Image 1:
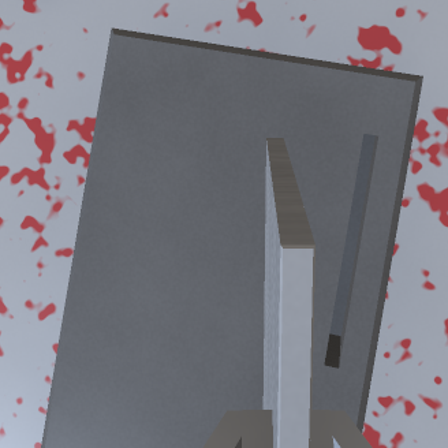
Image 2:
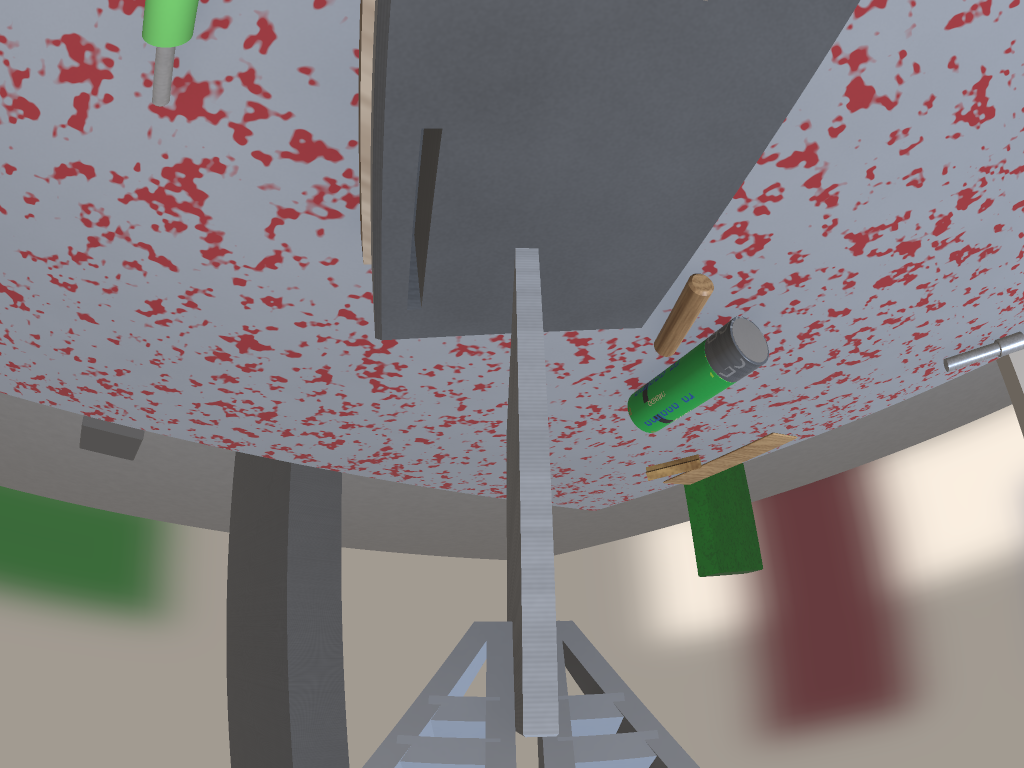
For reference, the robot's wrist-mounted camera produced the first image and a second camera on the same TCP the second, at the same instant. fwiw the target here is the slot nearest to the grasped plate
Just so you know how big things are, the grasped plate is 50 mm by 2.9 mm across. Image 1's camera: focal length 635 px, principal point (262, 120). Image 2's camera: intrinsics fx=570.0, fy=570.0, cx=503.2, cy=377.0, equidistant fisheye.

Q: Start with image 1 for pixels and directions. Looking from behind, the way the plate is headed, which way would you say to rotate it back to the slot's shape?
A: Clockwise.
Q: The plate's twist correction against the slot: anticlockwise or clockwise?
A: The twist correction is clockwise.
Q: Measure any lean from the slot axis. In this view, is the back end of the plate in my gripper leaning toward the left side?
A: No
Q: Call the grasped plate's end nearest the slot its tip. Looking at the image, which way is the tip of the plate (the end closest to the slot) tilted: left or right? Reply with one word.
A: left
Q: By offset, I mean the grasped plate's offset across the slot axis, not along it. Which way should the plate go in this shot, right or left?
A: It should go right.
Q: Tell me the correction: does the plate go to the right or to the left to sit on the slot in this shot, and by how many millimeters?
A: To the right, 13.2 millimeters
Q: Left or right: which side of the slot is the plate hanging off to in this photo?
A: left
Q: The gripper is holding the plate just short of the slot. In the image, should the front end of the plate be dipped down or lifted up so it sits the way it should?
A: down
